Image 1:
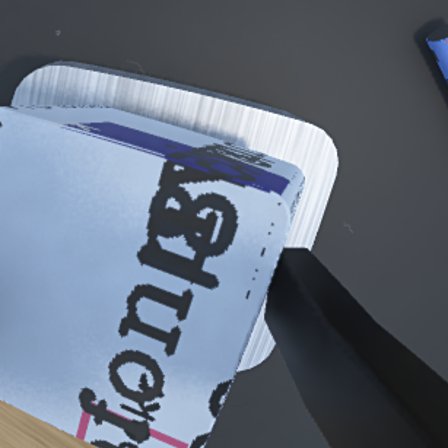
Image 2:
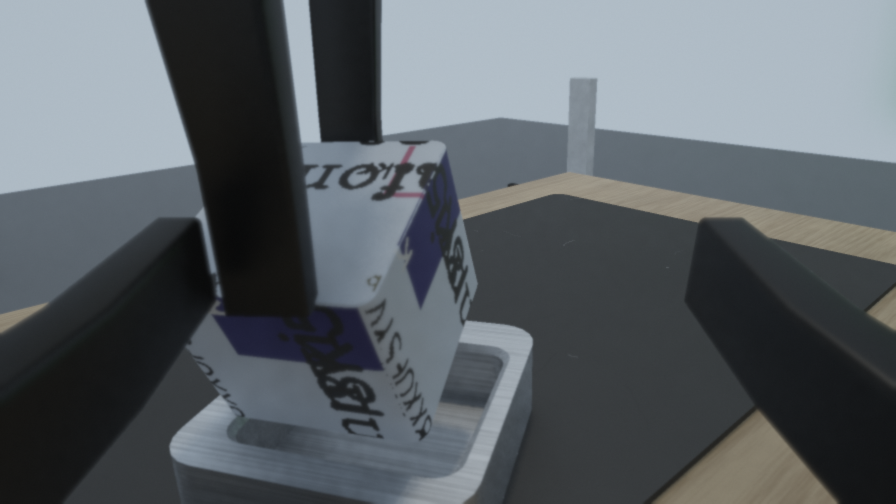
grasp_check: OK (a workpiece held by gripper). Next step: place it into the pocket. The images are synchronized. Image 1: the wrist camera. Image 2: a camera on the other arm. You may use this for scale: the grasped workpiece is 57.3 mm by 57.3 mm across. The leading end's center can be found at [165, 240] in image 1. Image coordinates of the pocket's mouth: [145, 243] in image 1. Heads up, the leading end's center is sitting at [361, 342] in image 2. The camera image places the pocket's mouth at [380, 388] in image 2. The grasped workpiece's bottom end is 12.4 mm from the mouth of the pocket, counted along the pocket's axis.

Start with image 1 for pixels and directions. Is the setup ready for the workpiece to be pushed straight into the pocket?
No. Swing the workpiece's back end 20 degrees right and 13 degrees away from the camera, pivoting on its leading end. Move the workpiece 5.4 mm left and 4.6 mm away from the camera. Then guide it straight in.

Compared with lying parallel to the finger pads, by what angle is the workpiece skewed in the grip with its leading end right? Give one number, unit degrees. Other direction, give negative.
22

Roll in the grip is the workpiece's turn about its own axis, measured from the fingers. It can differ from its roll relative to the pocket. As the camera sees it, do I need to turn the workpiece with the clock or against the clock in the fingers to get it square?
against

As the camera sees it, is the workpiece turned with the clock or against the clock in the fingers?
with
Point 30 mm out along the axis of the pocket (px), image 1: [153, 291]
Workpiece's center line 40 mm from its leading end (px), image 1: [103, 287]
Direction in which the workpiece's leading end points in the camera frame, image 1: [0.38, -0.27, 0.88]
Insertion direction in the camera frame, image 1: [0.00, -0.43, 0.90]
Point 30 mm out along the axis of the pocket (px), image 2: [373, 292]
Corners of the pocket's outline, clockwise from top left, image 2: [225, 435], [334, 330], [507, 350], [451, 476]
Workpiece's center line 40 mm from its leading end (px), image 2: [315, 238]
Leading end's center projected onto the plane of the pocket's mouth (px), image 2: [364, 380]
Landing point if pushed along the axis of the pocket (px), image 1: [161, 224]
